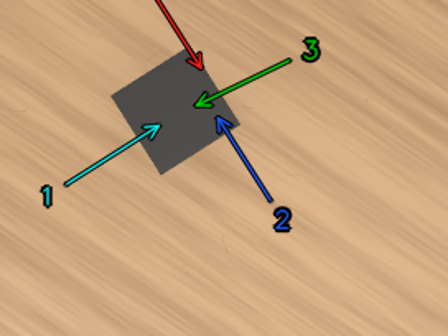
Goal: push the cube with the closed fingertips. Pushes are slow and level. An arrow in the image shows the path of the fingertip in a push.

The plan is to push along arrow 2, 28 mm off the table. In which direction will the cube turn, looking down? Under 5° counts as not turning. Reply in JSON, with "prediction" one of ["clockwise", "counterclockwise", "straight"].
{"prediction": "counterclockwise"}
